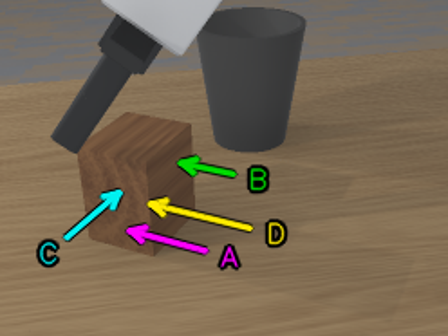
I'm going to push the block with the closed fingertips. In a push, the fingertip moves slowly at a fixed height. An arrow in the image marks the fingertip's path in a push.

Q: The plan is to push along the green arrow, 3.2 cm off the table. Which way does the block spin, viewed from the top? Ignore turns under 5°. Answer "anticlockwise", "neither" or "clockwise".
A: anticlockwise
